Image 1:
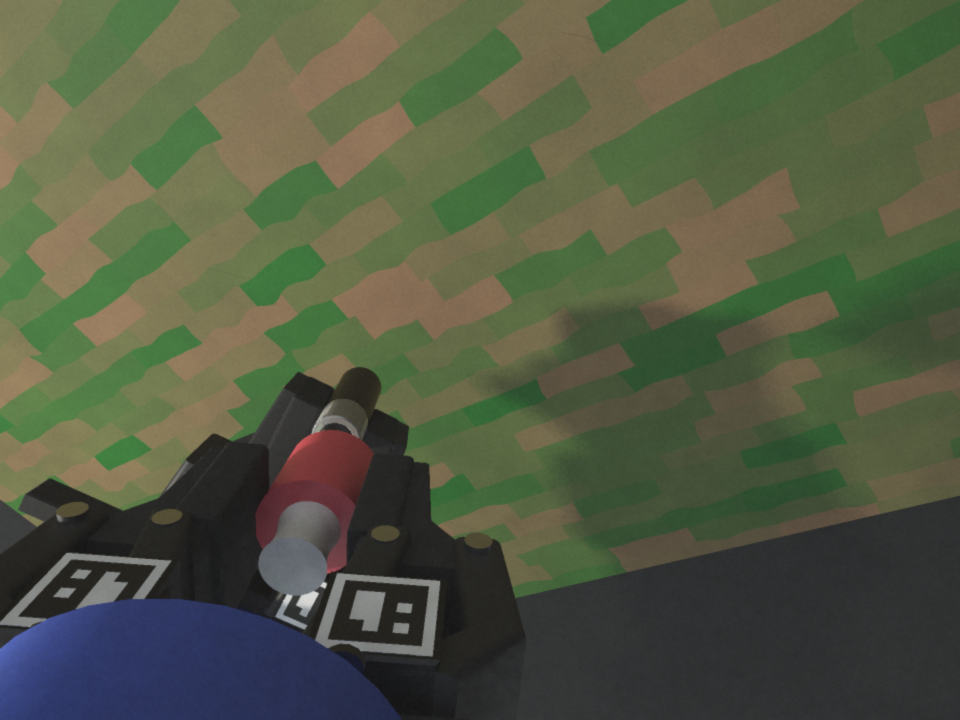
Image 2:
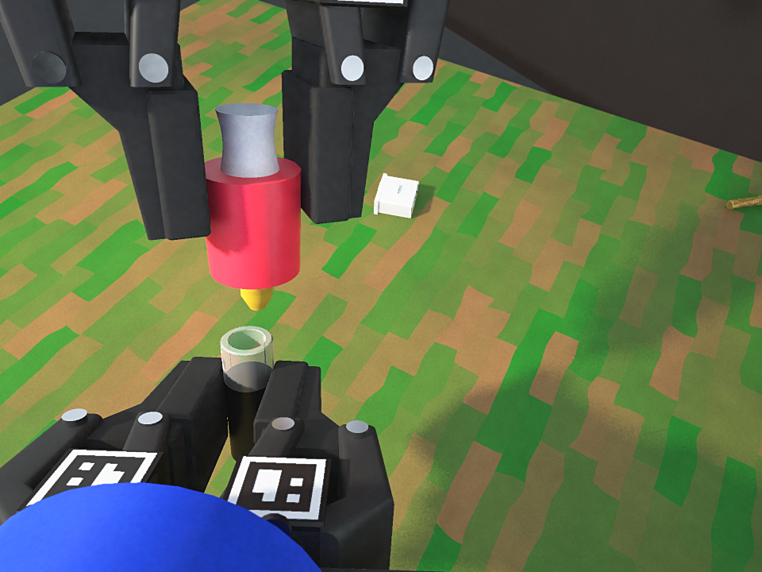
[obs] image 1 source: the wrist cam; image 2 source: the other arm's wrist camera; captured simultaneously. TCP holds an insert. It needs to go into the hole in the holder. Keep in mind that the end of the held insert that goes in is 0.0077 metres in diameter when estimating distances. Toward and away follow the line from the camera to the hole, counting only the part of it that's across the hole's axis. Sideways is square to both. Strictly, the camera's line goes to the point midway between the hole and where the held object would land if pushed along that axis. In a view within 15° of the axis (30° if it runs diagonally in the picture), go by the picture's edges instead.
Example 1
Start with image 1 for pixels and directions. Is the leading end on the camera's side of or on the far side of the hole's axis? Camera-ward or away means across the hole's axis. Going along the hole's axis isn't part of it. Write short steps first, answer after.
Image 1: leading end at (343, 450), hole at (335, 438)
Image 2: leading end at (258, 306), hole at (246, 338)
Let g be the gap along the axis, d the offset away from image 1's camera, and s the offset to the right in image 1
s ≈ 2.8 mm
In image 1 it looks 1.9 mm out along the axis: 0.47 g + 0.88 d - 0.01 s = 1.9
In image 2 it looks 7.7 mm out along the axis: 0.83 g - 0.55 d - 0.1 s = 7.7
Solving: g = 8.2 mm, d = -2.2 mm
Answer: Camera's side
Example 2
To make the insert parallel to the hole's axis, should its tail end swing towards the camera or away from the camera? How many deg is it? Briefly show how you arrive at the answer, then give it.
If it were straight, the insert would be seen about 29° from end-on
It's seen about 29° from end-on
Its tail end leans 29 - 29 = 0°
Answer: 0 degrees
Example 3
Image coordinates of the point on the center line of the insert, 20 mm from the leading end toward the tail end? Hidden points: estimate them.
(325, 492)
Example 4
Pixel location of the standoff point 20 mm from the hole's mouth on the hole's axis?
(317, 477)
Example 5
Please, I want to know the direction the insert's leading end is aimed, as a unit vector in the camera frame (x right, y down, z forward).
[0.01, -0.33, 0.94]
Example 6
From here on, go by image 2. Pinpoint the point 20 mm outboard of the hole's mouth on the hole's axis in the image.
(241, 266)
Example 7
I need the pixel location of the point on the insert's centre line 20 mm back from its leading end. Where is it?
(253, 230)
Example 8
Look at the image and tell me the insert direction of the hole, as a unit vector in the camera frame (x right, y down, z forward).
[-0.06, 0.88, 0.48]
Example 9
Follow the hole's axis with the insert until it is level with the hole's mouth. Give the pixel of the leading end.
(259, 334)
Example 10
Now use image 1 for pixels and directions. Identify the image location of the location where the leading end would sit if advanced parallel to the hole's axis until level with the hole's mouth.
(349, 436)
